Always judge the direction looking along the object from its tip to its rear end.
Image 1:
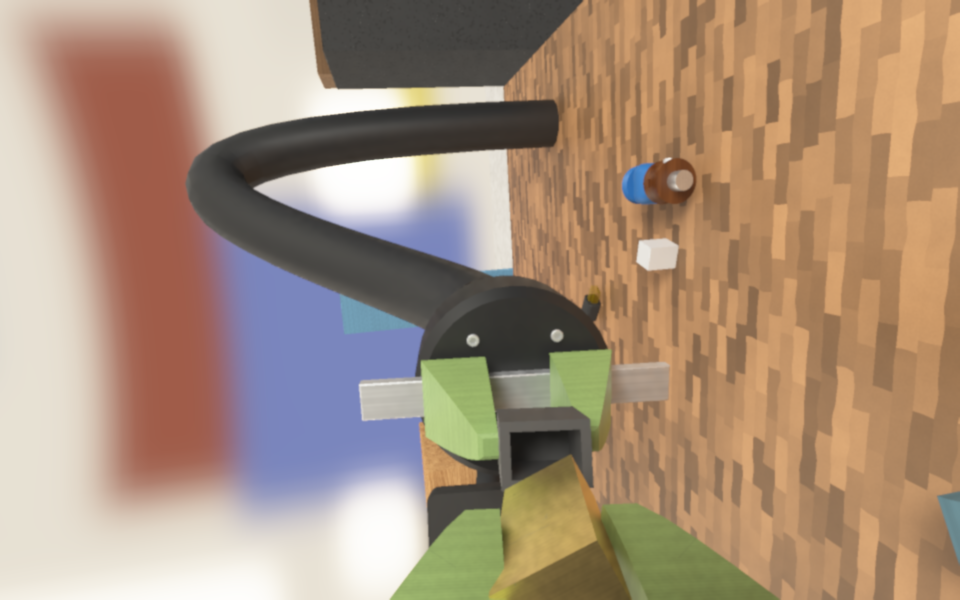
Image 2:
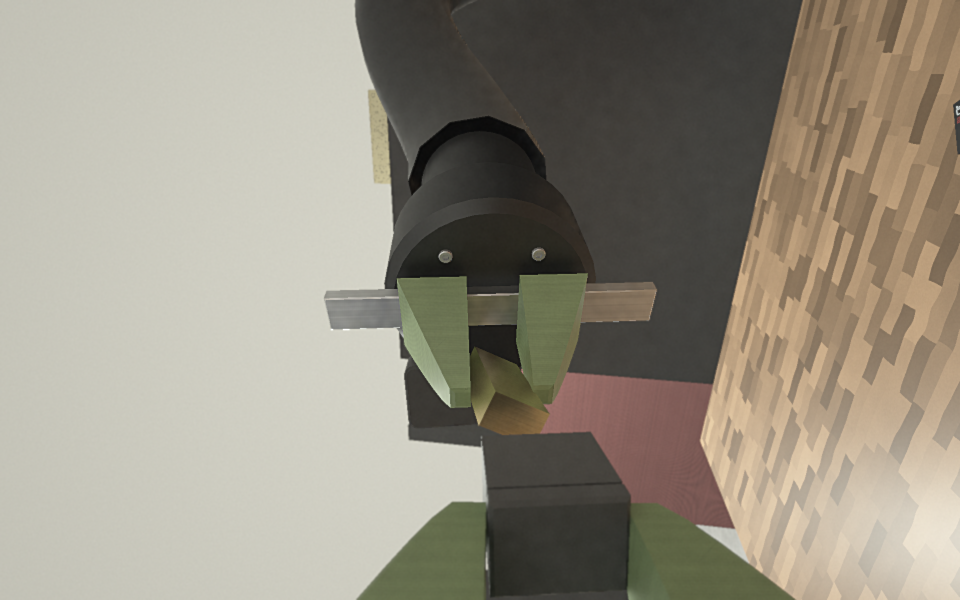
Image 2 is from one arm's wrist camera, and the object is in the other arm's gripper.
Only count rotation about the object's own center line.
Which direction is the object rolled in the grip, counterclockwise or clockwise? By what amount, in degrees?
clockwise, 27°

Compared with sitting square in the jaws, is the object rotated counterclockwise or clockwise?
clockwise

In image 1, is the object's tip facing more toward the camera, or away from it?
away
